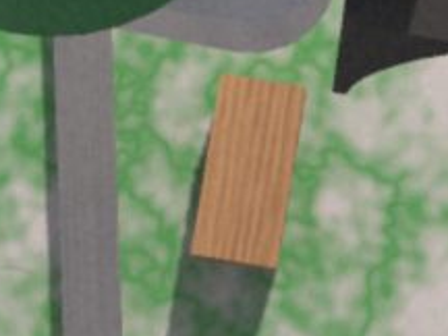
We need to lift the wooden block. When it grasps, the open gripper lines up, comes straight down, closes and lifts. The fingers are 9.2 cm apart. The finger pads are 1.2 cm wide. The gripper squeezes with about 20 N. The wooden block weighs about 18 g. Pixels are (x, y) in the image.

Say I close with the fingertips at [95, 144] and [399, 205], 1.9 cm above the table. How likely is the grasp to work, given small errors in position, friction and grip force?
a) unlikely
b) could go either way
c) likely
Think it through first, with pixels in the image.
Way in: clear.
The fingers overlap it by 0.3 cm from their tips.
Width at the pads: 2.5 cm
Once gripped, the pads press on it head-on.
Weight: about 18 g
Center of mass: [249, 173], 0.1 cm horizontally from the middle of where it's gripped
The pads can hold that.
Answer: c
